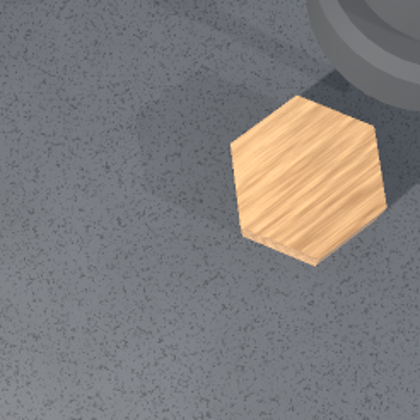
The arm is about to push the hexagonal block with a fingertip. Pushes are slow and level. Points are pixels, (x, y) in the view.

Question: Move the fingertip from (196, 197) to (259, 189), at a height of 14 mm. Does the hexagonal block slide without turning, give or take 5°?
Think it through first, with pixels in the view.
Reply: In the view, it goes mostly right.
The center of mass is at (306, 182).
The push's line passes through the center of mass.
Pushing right, through the center of mass, slides it with almost no turn.
Answer: Yes.
